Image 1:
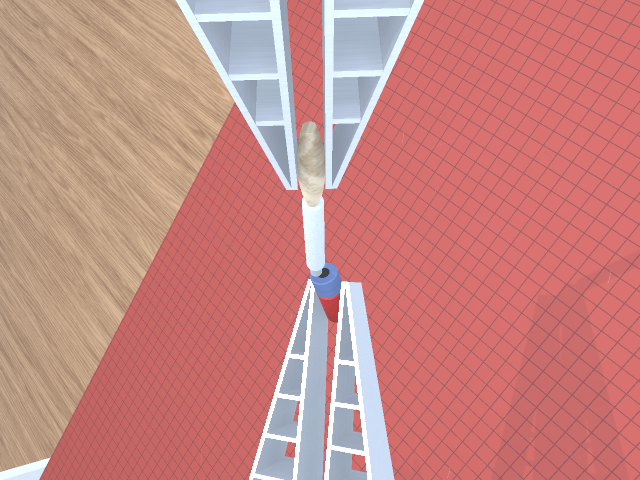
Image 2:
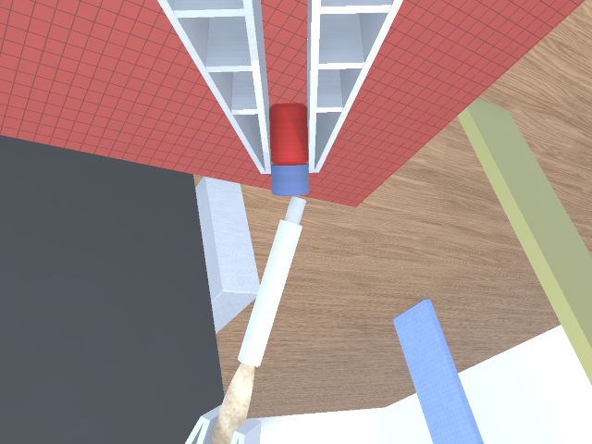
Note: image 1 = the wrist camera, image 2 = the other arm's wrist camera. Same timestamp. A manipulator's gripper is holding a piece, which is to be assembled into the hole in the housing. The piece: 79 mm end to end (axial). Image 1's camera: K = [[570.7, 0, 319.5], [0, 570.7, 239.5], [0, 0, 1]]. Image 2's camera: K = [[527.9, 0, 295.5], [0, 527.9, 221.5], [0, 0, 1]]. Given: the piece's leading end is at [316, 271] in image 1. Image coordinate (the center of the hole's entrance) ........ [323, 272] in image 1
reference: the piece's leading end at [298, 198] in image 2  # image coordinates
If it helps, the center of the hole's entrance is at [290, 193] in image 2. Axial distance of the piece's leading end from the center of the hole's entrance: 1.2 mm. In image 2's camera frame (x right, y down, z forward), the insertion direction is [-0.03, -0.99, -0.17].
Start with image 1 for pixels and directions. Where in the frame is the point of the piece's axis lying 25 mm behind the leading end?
[314, 237]
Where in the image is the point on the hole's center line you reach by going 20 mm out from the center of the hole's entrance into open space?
[307, 233]
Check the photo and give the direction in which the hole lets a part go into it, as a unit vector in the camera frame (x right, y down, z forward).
[0.27, 0.68, 0.68]
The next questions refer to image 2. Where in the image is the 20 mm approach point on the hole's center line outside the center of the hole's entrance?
[292, 265]
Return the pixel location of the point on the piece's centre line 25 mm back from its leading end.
[271, 286]
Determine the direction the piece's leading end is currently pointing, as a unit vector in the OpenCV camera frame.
[0.29, -0.96, 0.04]
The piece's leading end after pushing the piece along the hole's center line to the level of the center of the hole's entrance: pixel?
[298, 193]
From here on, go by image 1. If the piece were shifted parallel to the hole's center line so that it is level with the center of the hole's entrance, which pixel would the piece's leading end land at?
[317, 273]
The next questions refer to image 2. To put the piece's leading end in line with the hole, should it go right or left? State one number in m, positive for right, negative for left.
-0.002
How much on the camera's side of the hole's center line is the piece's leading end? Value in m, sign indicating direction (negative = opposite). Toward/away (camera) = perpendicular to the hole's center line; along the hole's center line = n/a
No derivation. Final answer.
+0.001
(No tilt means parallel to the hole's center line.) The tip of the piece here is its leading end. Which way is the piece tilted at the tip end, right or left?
Right
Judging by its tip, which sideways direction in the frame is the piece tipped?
Right
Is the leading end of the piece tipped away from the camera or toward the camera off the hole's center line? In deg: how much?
12 degrees away
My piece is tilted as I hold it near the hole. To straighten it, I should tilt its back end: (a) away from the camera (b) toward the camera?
a
